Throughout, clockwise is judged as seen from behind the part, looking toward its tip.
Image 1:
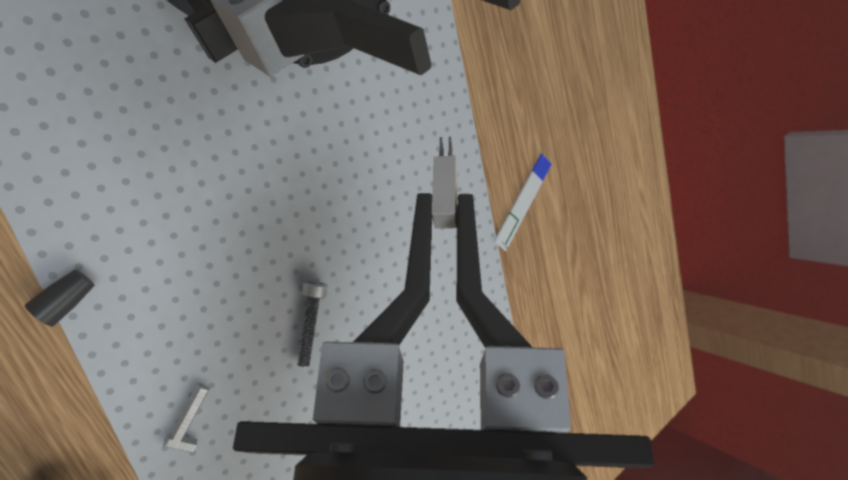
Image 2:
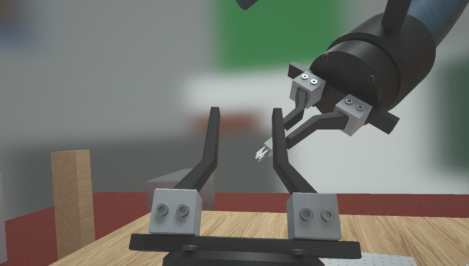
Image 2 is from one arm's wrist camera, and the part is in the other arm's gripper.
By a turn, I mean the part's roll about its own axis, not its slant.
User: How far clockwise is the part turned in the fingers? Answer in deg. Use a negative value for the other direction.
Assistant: -5
